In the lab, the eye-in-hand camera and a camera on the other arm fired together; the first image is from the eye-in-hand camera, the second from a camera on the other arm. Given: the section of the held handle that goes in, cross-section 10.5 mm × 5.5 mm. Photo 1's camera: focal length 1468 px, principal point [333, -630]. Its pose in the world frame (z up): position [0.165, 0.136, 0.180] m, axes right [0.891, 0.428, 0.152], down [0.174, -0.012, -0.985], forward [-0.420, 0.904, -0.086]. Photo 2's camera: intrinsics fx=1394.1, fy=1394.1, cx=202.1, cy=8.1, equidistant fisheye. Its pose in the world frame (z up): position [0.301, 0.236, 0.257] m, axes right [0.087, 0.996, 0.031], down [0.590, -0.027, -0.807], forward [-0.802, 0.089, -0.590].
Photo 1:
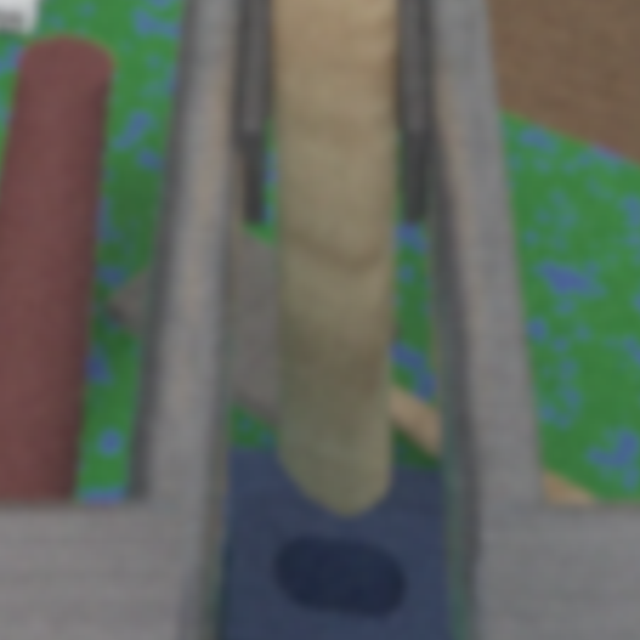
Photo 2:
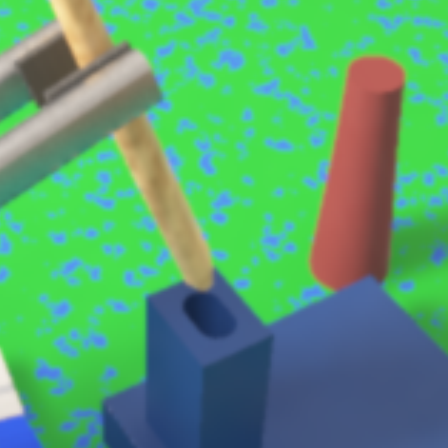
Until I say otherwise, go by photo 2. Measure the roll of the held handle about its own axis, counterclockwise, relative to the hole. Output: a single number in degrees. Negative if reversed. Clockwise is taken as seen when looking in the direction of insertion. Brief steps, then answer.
Across its lower end, its midline runs from [195, 280] to [212, 275]
Matched to the hole, that would run from [196, 282] to [210, 272]
So it's rolled about 25° clockwise
Final answer: -25

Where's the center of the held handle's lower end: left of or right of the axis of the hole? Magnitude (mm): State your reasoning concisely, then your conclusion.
Lower end at [203, 277], hole at [209, 314]
Gap along the axis ≈ 8.9 mm
Pushed straight in, it lands at [202, 309]
Its miss has a component of 7.5 px left
Scale that way ≈ 5.26 px/mm
Offset = 7.5 / 5.26 = 1.4 mm
Final answer: left, 1.4 mm

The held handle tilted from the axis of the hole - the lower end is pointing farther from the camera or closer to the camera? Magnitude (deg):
farther, 2°

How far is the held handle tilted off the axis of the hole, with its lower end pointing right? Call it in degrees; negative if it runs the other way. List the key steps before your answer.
Lower end at [203, 277]
50 mm back along its center line: [111, 84]
If it were straight, that would be at [213, 68]
The difference has a component of 101.5 px left
At about 6.14 px/mm, that's 101.5 / 6.14 = 16.5 mm
Its tail end leans asin(16.5 / 50) = 19° that way, so its lower end points right
Final answer: 19

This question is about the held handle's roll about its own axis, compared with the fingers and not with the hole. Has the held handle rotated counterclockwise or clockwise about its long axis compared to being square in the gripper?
clockwise
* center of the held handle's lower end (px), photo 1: [334, 488]
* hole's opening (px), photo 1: [340, 574]
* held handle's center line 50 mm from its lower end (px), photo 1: [334, 92]
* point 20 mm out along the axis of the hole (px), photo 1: [372, 377]
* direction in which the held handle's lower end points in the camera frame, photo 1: [0.00, 0.92, 0.38]
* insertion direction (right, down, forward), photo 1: [-0.15, 0.98, 0.09]
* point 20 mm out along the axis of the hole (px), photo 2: [213, 241]
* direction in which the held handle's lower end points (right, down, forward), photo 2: [0.30, 0.75, 0.59]
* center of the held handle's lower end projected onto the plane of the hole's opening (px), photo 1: [319, 576]

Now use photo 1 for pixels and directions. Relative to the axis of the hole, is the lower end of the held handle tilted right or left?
right

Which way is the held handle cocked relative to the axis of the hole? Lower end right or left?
right
